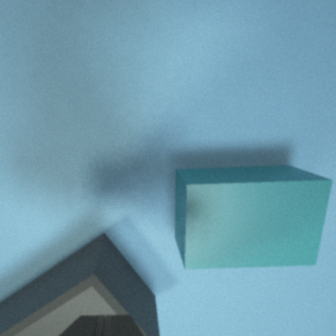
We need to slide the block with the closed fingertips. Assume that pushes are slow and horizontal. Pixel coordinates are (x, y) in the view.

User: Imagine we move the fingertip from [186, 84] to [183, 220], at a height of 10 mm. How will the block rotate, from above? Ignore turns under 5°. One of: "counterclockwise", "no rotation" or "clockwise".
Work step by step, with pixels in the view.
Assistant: In the view, it goes mostly down.
The center of mass is at [240, 213]. Projected to the push's height, it's at [235, 208].
The push's line passes left of the center of mass.
Pushing down, left of the center of mass, turns it counterclockwise.
Answer: counterclockwise
